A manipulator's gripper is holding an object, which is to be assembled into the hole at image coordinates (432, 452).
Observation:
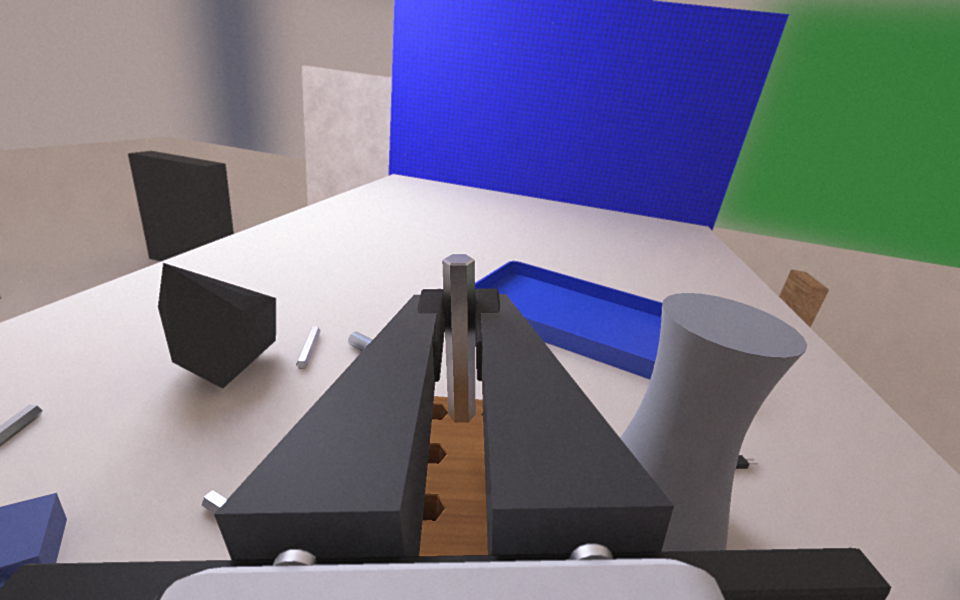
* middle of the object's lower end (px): (462, 415)
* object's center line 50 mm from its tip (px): (458, 270)
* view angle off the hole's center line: 45.6°
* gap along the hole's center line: 10.9 mm
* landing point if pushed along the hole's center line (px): (458, 441)

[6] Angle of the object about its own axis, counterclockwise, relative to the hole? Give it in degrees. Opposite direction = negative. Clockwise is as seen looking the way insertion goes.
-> -1.1

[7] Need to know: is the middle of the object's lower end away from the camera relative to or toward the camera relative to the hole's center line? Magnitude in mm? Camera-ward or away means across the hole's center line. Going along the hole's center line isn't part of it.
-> away, 6.2 mm

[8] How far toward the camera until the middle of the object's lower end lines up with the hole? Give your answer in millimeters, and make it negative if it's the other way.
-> 6.2

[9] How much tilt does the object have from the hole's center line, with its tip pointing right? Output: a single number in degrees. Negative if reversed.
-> 6.9

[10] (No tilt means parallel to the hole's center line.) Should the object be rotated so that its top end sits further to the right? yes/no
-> yes

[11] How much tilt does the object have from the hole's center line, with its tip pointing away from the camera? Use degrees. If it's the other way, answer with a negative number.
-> 1.0

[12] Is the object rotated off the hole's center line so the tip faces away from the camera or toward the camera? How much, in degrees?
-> away, 1.0°
